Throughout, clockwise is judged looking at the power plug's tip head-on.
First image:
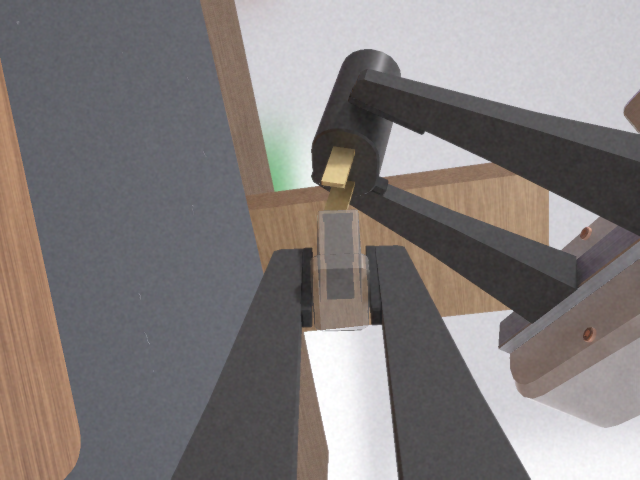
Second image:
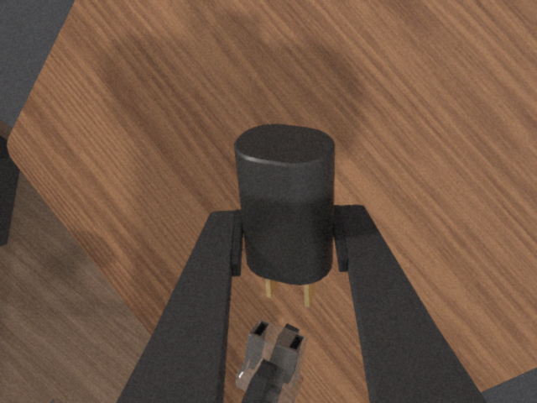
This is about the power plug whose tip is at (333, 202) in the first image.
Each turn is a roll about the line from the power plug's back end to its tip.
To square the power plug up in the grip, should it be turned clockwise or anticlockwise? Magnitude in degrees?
21° clockwise
